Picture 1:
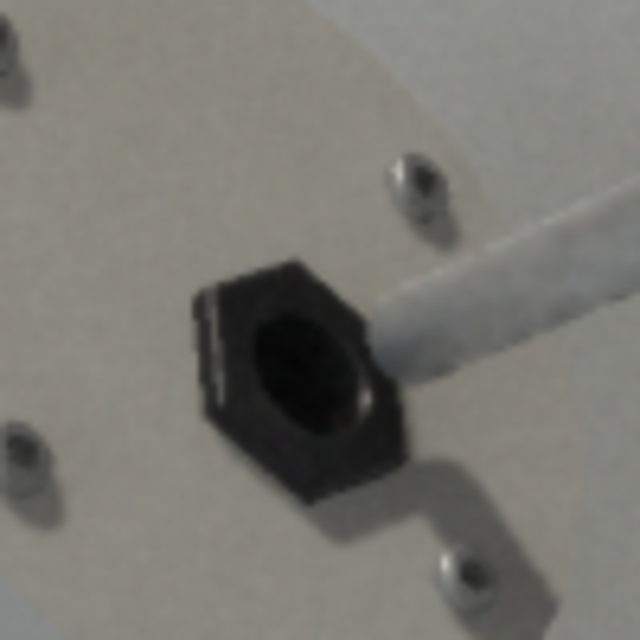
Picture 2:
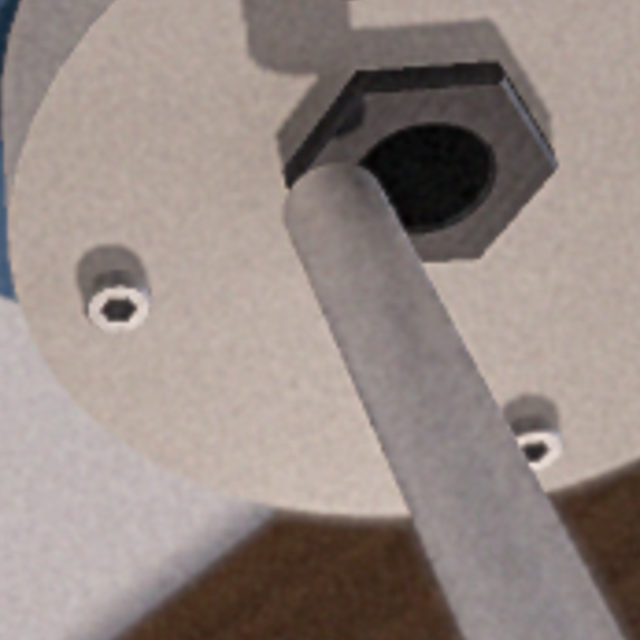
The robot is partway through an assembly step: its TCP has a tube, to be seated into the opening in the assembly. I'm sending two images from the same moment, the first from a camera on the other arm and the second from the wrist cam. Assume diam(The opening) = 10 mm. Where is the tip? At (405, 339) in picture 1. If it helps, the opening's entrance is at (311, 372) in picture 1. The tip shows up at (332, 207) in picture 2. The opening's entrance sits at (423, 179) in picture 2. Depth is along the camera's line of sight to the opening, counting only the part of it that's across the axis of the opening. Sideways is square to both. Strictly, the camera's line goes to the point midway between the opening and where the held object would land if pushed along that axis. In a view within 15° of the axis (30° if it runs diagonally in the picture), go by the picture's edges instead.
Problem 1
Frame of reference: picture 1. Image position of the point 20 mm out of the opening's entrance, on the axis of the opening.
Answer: (479, 244)
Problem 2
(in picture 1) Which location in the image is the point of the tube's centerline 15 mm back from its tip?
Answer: (537, 279)
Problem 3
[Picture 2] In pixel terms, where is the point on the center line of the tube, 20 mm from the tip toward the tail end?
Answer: (408, 363)
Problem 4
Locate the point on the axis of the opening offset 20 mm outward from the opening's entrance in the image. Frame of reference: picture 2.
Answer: (484, 371)
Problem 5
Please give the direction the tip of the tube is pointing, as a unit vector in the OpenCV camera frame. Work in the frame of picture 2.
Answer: [-0.08, -0.51, 0.85]
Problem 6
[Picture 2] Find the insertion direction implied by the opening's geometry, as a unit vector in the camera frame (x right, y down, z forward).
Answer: [-0.02, -0.66, 0.75]
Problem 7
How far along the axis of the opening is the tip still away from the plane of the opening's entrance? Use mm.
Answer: 3 mm
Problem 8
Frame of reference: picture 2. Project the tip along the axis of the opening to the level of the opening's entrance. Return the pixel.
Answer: (325, 179)
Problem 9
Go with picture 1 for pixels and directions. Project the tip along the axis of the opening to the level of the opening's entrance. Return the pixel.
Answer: (378, 359)
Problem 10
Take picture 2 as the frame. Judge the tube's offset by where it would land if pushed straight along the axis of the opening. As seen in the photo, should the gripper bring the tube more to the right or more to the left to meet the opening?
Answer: It should bring it more to the right.
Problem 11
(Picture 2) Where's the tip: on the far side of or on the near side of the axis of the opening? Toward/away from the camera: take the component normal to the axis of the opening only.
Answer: Near side
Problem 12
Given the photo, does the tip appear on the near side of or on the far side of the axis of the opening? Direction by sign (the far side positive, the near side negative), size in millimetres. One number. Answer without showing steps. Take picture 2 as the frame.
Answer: -3
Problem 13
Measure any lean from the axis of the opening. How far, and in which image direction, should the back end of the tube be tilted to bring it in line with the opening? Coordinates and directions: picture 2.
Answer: 6.5° to the left
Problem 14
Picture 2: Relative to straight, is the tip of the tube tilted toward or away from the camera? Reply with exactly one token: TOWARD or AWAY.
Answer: AWAY
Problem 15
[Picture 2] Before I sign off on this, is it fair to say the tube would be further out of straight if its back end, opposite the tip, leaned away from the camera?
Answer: No
